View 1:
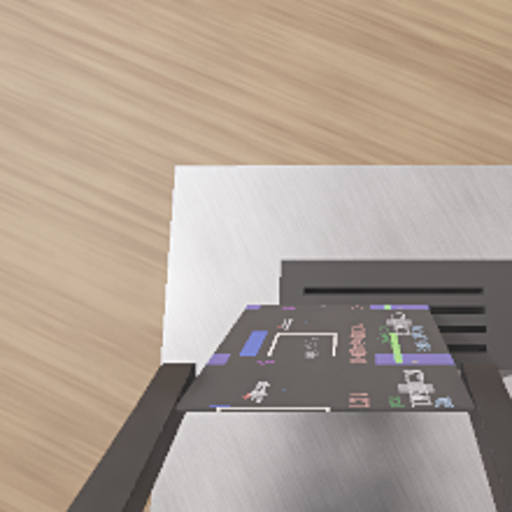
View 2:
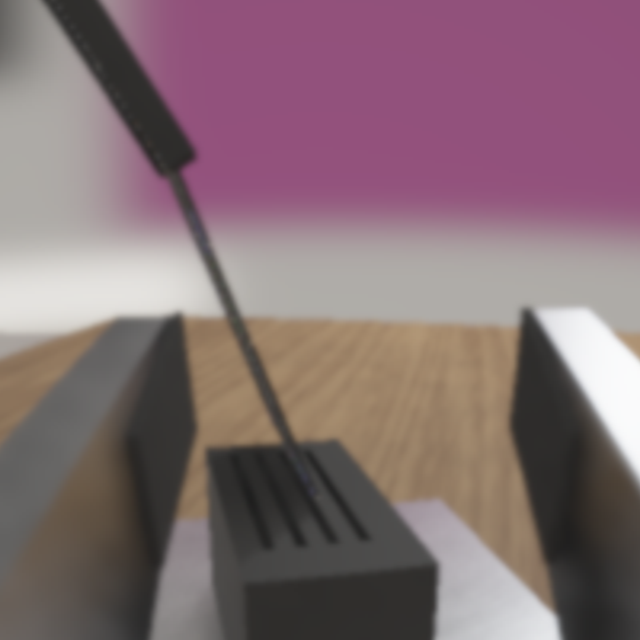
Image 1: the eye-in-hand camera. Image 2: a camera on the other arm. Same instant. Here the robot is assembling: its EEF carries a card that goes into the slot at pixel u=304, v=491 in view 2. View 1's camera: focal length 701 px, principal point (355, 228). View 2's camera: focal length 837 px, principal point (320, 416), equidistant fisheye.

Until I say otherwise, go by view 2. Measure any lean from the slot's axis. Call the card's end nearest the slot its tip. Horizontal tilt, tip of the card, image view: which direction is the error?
Right
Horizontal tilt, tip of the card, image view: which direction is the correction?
Left
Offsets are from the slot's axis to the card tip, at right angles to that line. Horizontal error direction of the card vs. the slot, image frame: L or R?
L
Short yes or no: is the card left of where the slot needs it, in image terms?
Yes
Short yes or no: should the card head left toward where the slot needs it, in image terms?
No
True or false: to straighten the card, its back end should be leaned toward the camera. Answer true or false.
false
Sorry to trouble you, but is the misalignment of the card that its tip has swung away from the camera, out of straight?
Yes
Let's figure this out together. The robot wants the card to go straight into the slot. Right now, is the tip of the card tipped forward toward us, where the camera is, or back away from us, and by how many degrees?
Back away from us, 5 degrees.
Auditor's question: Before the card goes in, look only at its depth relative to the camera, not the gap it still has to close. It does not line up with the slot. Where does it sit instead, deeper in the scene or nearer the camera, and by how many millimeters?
Deeper in the scene, 17.0 mm
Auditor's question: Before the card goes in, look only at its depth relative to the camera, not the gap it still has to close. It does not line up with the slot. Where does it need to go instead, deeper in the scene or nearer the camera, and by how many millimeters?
Nearer the camera, 17.0 mm
